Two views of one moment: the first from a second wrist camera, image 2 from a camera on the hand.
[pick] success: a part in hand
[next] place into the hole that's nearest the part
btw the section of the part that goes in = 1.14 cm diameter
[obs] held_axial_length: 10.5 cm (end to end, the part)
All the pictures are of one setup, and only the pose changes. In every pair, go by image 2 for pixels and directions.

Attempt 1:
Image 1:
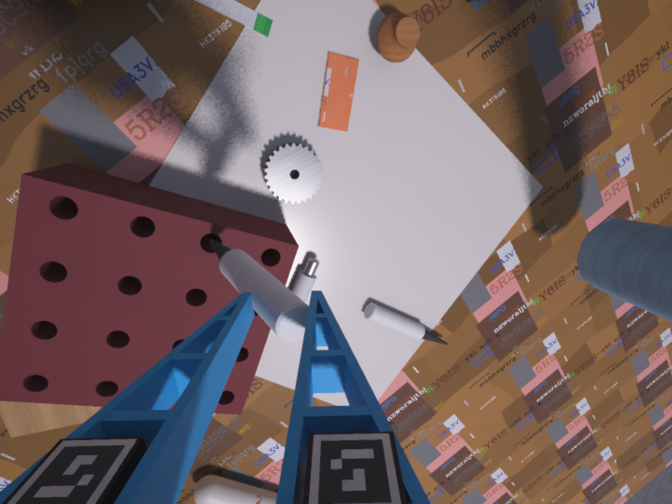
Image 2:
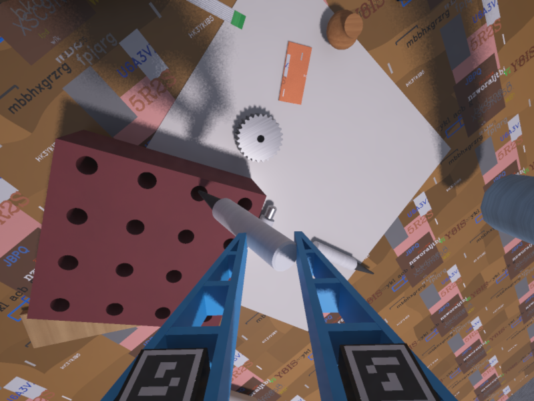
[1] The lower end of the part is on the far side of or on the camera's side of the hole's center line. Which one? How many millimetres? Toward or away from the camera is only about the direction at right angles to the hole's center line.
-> 1.8 mm to the camera's side
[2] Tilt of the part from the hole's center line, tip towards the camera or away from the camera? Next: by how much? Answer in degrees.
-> 3 degrees towards
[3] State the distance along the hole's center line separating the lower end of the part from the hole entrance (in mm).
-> 0.5

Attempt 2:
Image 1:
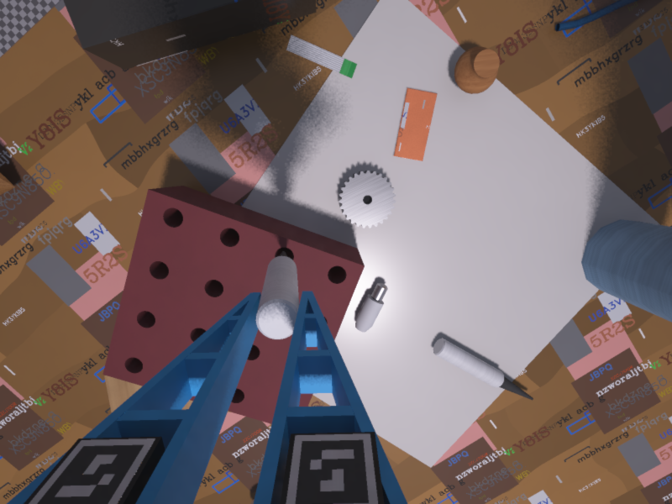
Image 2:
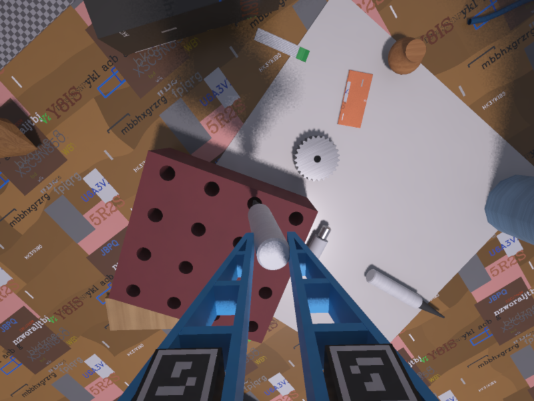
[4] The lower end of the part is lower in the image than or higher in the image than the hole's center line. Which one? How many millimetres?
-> 2.9 mm higher
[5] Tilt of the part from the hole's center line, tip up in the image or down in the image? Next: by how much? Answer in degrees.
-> 0 degrees
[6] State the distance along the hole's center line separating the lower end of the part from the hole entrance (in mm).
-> 1.8

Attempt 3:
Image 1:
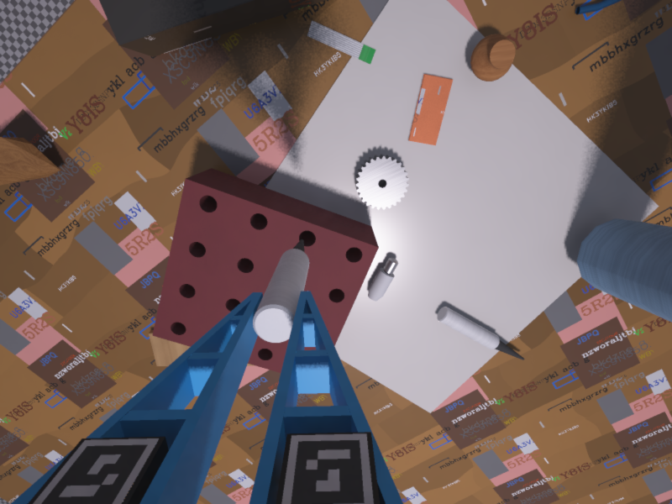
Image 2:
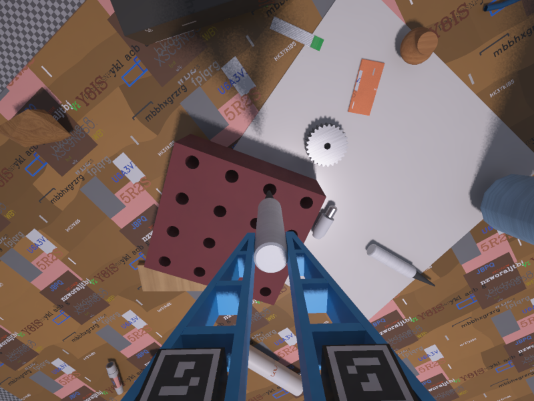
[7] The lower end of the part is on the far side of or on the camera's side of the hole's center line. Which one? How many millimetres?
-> 8.8 mm to the camera's side
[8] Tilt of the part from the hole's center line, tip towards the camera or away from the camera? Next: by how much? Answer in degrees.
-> 3 degrees away
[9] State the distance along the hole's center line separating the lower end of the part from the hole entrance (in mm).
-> 30.0

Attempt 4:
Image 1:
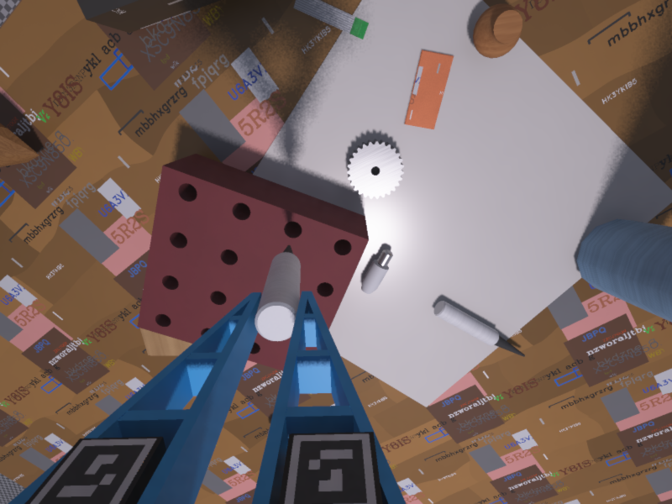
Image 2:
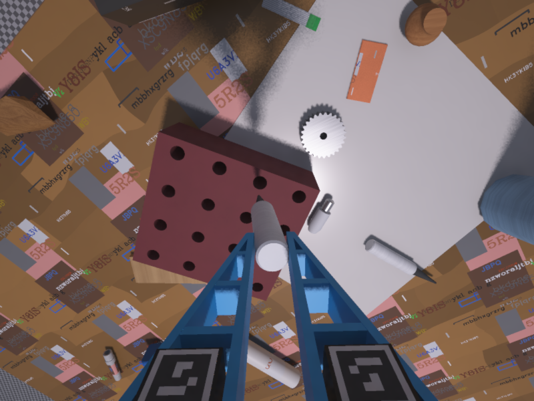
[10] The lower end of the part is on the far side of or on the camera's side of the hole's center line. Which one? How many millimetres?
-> 4.3 mm to the far side
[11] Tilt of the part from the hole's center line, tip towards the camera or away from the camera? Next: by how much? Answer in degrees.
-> 9 degrees away
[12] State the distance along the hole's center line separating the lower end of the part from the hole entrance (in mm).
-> 19.7

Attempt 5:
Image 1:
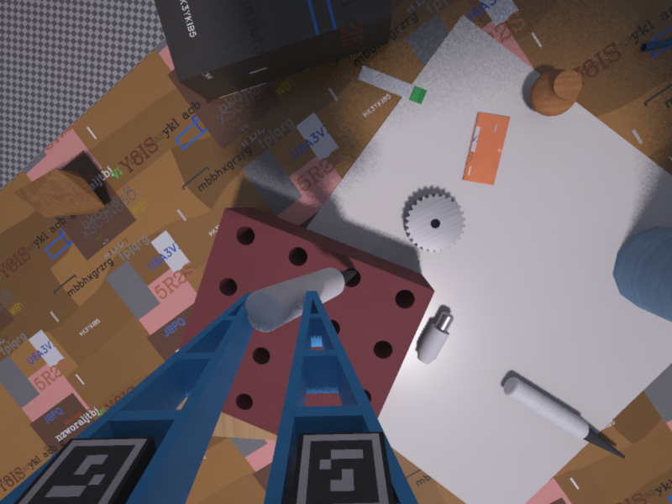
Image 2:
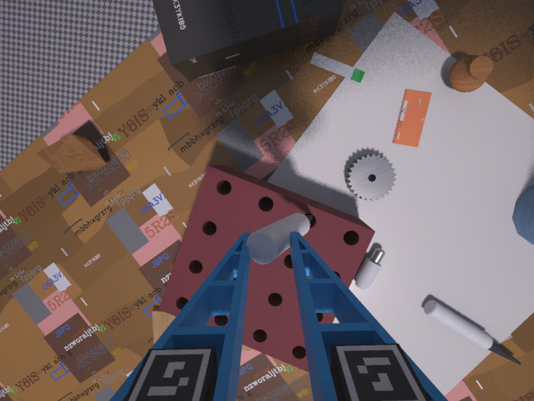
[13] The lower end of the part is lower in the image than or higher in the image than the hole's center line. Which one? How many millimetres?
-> 4.0 mm higher
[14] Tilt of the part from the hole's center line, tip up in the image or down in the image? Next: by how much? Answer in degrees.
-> 3 degrees down
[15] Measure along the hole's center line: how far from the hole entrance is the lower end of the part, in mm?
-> Can't tell exactly at this size: roughly 0 to 21 mm. A closer look would settle it.

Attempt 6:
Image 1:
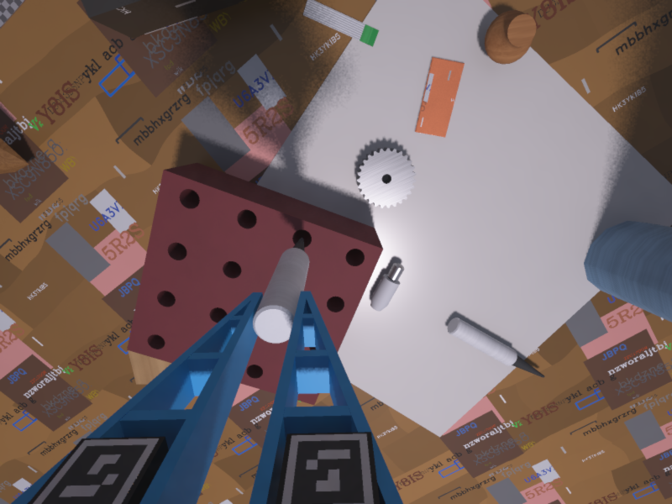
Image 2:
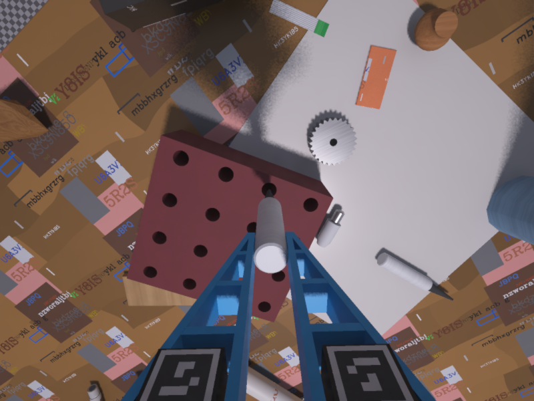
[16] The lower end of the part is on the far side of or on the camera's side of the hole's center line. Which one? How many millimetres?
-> 0.0 mm
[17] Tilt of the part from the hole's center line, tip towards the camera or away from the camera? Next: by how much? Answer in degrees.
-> 0 degrees
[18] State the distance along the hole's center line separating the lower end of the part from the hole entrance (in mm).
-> 1.6
